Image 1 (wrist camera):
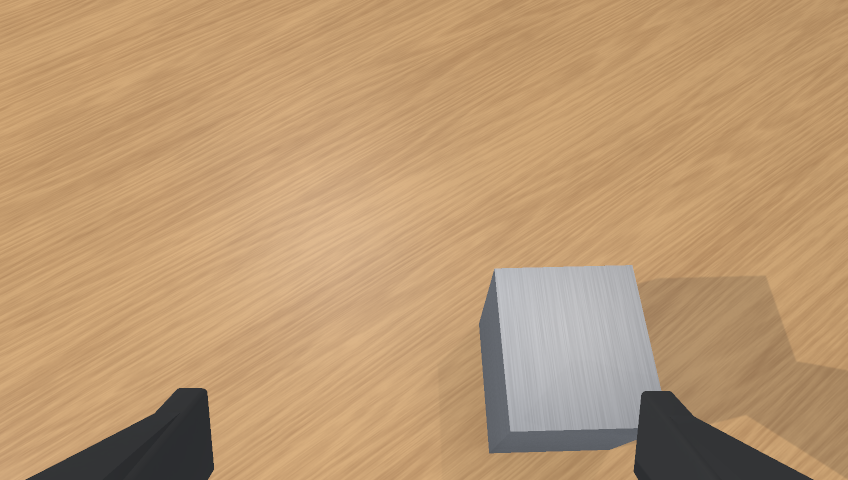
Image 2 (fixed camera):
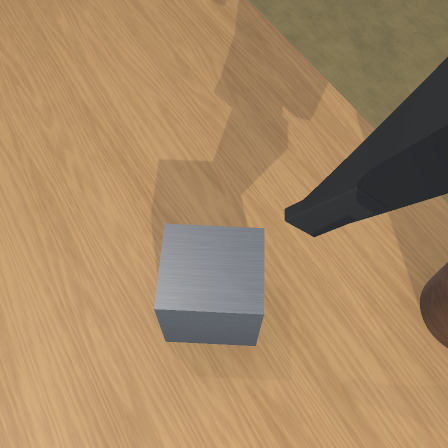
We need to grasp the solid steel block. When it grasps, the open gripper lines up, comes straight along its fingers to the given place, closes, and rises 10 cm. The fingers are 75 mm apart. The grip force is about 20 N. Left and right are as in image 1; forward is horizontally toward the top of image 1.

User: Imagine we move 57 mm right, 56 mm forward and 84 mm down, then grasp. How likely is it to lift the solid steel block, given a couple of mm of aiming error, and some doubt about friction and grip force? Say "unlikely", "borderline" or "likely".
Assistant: likely

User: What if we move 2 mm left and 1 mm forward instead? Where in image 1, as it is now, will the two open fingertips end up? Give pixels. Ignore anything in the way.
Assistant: (204, 423) and (626, 426)

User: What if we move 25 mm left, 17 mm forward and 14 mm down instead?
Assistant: (131, 356) and (480, 358)

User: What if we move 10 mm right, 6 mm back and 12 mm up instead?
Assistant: (245, 457) and (739, 460)

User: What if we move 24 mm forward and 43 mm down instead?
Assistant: (284, 360) and (563, 362)

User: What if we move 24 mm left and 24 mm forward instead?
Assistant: (111, 299) and (490, 302)
